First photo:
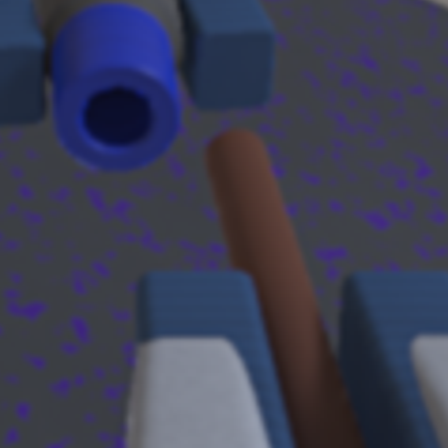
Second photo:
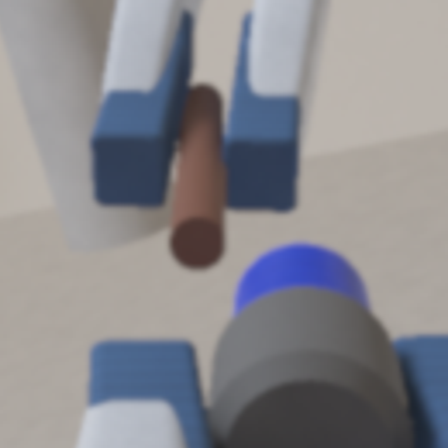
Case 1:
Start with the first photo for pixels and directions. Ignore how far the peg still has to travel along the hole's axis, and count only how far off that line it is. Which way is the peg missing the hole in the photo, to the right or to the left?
It's missing it to the right.
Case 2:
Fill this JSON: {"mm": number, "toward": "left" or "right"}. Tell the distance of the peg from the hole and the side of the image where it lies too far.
{"mm": 11.0, "toward": "right"}
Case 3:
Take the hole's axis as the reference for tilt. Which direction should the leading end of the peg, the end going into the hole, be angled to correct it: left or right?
right
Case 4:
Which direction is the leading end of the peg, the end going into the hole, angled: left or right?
left
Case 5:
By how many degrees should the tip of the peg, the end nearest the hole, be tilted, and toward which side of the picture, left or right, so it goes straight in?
3° to the right
